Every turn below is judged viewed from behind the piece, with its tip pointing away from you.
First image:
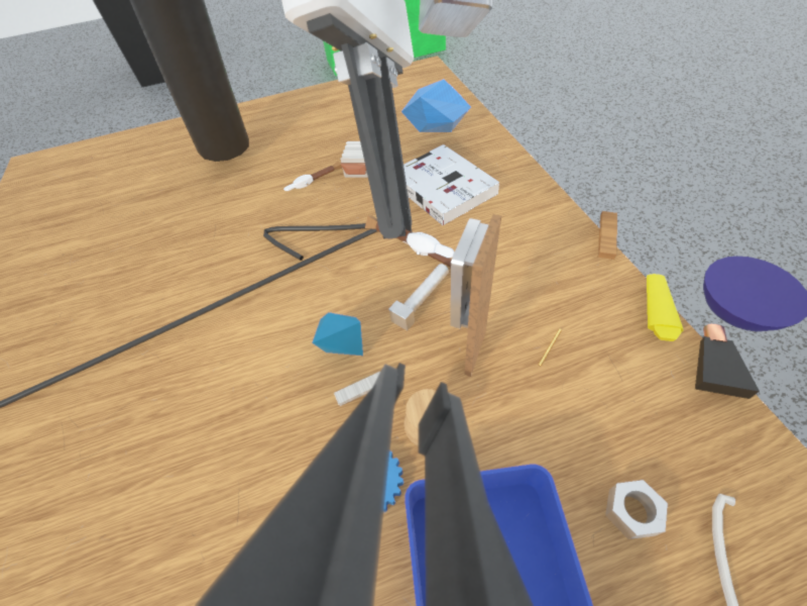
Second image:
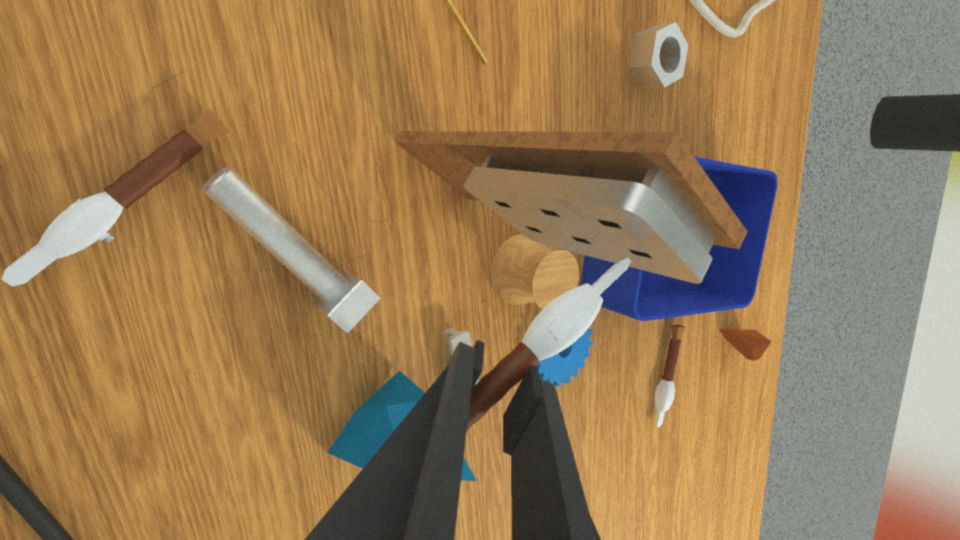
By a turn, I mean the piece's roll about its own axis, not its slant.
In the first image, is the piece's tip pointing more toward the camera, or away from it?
toward
